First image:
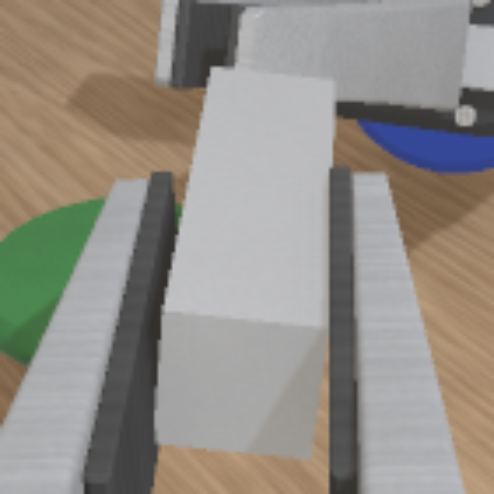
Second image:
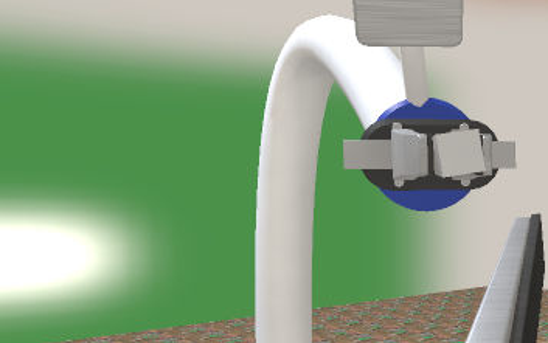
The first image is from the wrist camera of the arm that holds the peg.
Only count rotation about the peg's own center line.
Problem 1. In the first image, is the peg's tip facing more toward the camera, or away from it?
away

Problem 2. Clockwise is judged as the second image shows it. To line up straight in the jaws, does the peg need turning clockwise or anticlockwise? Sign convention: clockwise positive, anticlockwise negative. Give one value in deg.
+9
